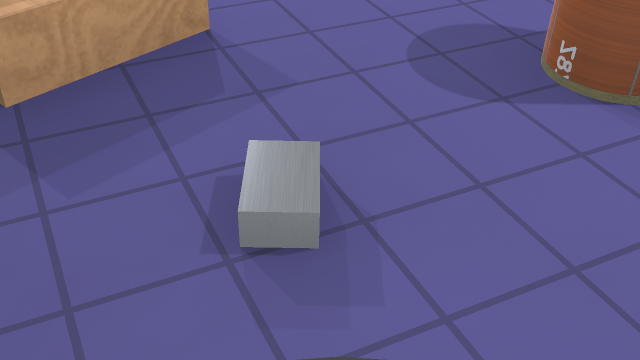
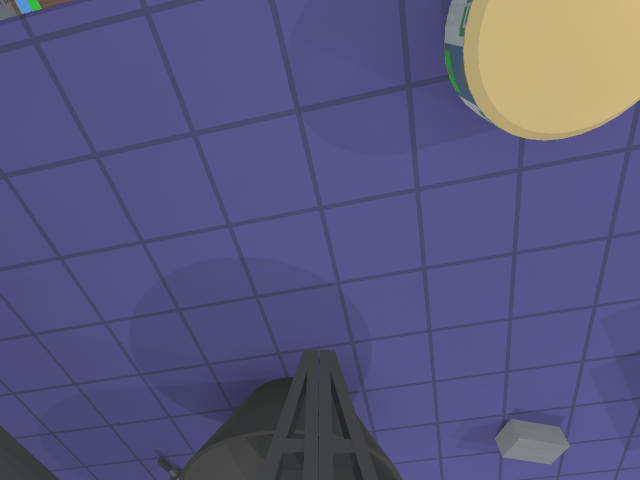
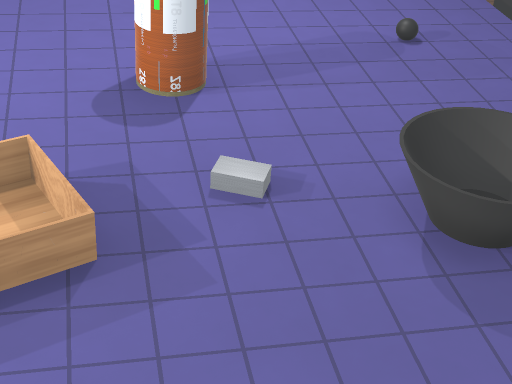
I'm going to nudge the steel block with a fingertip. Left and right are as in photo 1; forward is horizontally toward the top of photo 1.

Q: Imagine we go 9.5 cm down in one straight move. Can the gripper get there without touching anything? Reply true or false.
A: true
